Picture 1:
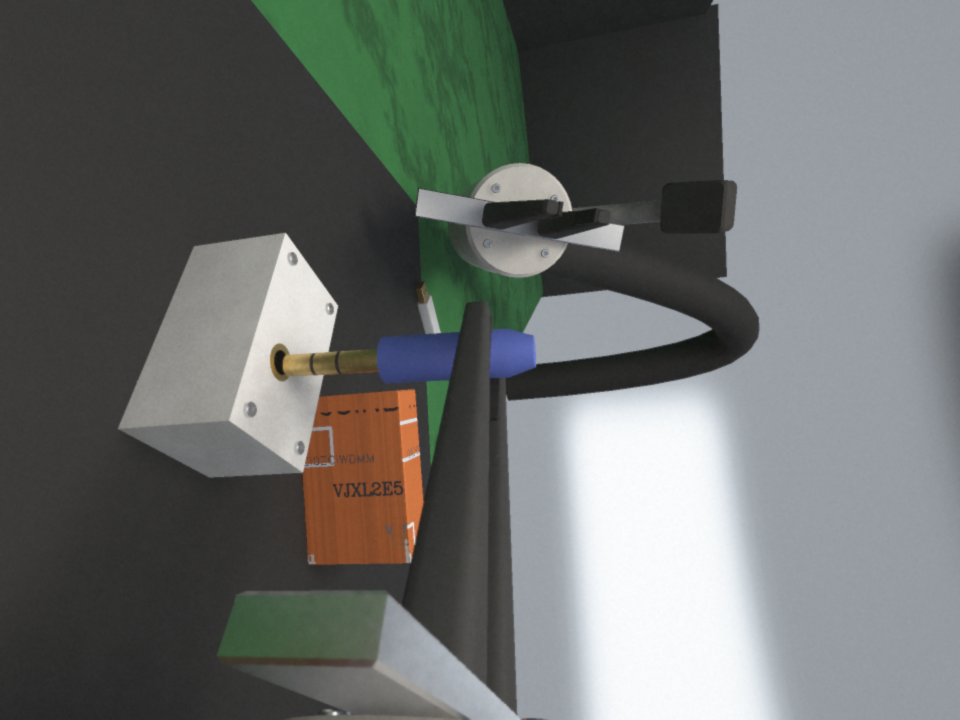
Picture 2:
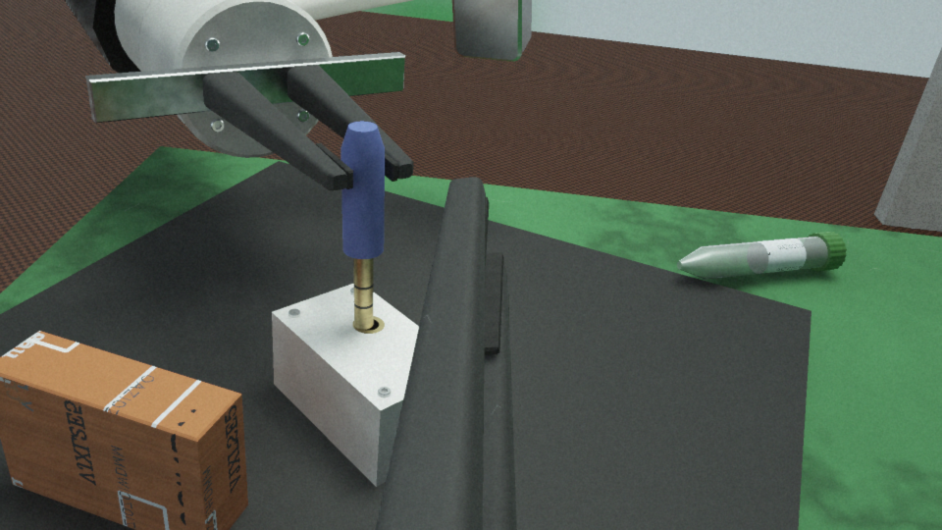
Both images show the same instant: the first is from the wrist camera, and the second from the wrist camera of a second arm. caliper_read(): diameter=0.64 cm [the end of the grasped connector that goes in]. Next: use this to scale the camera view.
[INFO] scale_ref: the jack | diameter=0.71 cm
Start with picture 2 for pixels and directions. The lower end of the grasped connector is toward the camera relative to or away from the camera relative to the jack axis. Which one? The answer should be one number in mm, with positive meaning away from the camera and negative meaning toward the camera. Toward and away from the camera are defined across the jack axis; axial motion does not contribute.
-1.4

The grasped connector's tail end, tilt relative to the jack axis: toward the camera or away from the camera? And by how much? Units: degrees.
0°

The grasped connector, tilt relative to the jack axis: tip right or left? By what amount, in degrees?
right, 2°

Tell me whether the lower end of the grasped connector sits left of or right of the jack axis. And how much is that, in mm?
left, 1.6 mm

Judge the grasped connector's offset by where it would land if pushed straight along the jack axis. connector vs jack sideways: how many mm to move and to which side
1.6 mm, right
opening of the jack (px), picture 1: (281, 362)
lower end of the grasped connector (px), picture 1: (285, 365)
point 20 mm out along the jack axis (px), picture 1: (346, 356)
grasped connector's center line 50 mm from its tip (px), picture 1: (456, 355)
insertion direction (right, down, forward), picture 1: [-0.98, 0.09, 0.19]
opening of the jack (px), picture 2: (368, 324)
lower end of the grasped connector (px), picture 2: (363, 326)
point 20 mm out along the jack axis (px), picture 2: (370, 274)
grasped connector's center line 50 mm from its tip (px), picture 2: (363, 192)
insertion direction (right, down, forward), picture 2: [-0.10, 0.86, 0.50]
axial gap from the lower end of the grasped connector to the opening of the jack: 0.2 mm
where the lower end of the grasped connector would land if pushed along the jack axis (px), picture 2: (363, 326)
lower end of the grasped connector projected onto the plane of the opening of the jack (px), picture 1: (285, 365)

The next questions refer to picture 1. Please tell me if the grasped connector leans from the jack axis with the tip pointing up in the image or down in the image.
up
